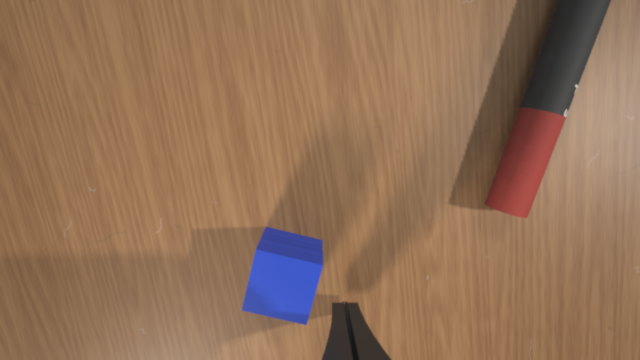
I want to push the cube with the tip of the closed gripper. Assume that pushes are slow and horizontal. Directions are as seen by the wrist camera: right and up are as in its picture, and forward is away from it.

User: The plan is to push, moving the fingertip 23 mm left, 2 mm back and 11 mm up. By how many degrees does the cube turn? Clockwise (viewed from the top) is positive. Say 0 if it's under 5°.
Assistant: 22

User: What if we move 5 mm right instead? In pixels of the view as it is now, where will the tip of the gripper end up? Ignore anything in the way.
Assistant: [356, 310]

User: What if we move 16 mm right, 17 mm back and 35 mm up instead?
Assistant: [389, 236]
